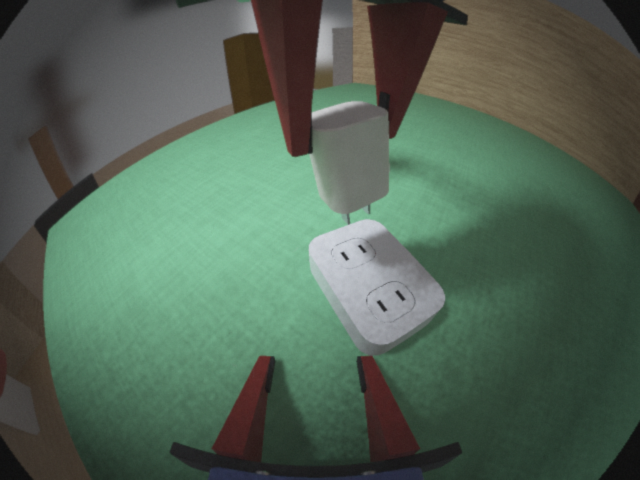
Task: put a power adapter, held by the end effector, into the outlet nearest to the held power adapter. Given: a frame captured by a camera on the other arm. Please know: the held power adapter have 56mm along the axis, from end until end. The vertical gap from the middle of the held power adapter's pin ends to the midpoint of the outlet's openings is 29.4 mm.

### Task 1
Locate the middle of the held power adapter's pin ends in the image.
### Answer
(356, 216)
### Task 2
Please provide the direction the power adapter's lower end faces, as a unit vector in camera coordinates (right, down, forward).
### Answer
[0.19, 0.65, 0.74]
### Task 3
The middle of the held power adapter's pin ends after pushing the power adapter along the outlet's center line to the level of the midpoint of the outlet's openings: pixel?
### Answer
(352, 253)
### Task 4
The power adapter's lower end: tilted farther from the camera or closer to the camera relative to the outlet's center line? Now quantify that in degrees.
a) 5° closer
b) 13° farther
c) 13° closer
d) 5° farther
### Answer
d
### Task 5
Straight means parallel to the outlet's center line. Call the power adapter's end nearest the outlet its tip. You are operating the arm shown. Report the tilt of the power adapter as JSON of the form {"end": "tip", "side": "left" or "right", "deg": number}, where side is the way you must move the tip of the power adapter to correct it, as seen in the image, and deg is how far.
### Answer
{"end": "tip", "side": "left", "deg": 8}
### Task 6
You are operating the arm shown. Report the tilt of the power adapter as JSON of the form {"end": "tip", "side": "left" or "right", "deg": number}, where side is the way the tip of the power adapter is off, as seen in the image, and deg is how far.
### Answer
{"end": "tip", "side": "right", "deg": 8}
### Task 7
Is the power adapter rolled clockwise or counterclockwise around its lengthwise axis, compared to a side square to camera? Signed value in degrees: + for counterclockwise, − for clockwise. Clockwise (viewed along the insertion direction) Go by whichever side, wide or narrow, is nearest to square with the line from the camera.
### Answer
29
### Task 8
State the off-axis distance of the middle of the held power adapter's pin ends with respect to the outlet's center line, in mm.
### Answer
1.1 mm
